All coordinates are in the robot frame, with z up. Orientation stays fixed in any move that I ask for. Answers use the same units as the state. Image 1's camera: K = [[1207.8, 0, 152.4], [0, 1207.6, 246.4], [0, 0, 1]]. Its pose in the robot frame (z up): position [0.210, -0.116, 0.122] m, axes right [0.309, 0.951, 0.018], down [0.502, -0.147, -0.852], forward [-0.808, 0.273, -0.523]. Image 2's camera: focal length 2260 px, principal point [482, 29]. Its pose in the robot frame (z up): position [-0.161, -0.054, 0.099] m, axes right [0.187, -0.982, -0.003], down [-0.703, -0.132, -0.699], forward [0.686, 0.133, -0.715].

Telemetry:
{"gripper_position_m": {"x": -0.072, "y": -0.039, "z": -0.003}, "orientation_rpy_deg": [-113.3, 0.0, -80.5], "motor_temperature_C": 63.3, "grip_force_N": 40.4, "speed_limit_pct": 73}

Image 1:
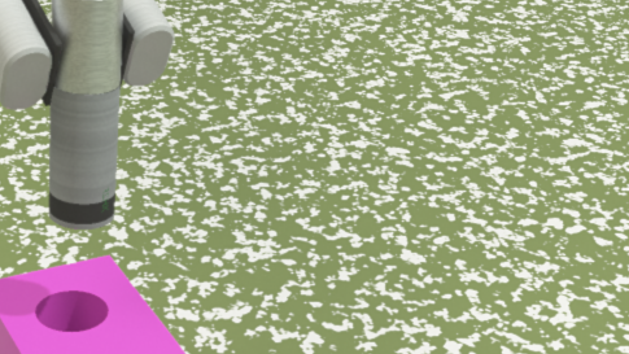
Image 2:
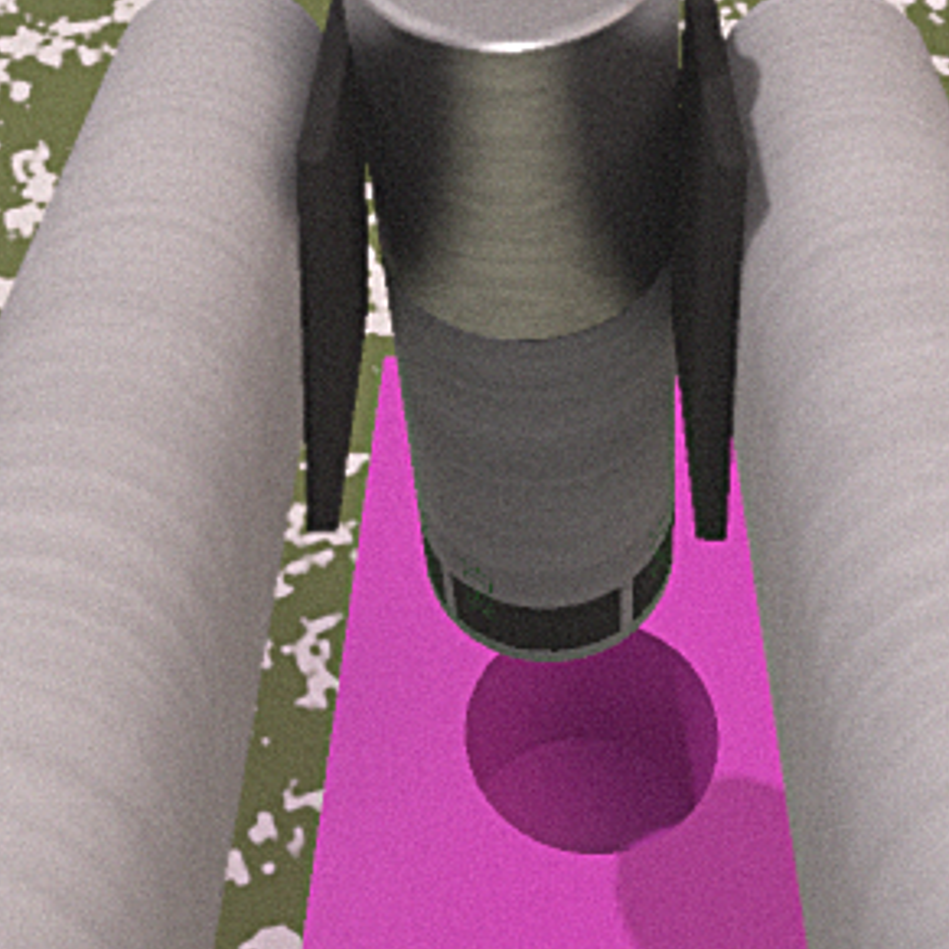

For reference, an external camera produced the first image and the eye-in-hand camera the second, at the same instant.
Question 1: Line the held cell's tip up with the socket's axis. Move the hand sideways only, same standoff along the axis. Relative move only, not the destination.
{"x": 0.002, "y": -0.004, "z": 0.000}
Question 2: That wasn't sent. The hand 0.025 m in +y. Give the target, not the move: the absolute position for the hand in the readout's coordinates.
{"x": -0.072, "y": -0.014, "z": -0.003}
